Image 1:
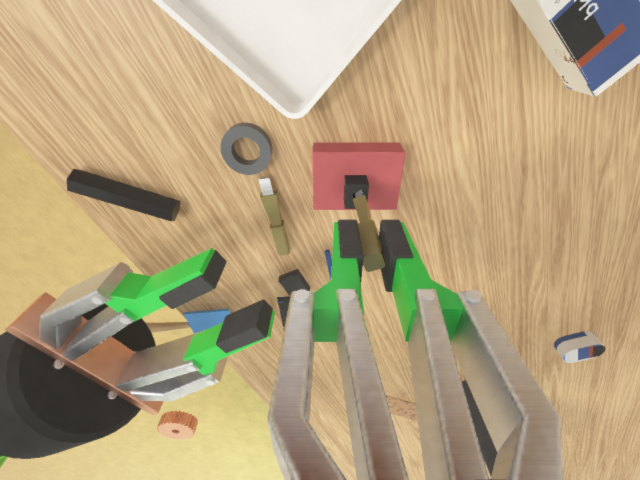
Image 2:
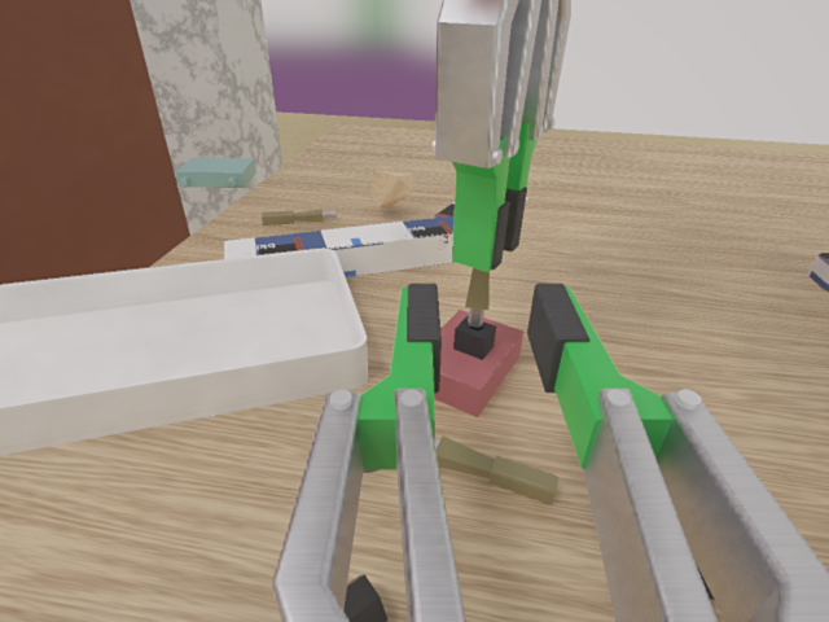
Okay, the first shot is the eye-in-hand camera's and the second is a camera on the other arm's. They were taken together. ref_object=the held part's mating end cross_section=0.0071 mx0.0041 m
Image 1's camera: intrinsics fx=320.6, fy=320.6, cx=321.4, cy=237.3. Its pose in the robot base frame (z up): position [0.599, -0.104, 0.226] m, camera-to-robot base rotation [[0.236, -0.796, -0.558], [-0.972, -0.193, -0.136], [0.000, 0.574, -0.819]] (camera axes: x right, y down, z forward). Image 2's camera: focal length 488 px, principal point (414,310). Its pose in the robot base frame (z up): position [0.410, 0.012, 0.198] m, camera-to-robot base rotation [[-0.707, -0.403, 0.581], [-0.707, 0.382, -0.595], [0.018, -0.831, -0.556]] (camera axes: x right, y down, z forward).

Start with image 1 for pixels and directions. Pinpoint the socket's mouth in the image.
(356,197)
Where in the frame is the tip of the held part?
(359,195)
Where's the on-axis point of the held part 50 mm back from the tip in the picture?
(370,248)
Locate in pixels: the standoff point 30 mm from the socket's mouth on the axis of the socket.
(362,225)
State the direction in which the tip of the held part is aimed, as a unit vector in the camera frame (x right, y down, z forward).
[0.00, -0.57, 0.82]
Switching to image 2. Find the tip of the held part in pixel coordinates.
(475,324)
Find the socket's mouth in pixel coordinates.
(475,327)
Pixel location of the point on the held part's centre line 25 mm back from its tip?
(480,279)
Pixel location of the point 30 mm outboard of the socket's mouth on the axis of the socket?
(481,271)
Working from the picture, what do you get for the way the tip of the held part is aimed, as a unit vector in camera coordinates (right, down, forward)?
[-0.02, 0.83, 0.56]
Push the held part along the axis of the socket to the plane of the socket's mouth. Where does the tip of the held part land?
(475,324)
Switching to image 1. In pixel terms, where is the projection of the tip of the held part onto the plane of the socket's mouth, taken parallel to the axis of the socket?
(359,195)
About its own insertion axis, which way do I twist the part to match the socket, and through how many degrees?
Clockwise, through 21.0 degrees.
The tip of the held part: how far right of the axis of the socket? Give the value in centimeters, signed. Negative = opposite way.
0.2
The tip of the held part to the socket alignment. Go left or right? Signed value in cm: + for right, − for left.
-0.2
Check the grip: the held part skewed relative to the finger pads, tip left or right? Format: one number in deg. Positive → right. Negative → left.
0.0
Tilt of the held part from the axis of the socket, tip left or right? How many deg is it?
0.0 degrees
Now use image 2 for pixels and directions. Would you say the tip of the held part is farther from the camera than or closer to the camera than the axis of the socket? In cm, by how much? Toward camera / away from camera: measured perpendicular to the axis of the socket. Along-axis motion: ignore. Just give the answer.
Farther, 0.2 cm
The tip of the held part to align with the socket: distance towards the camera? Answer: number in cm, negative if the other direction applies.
0.2
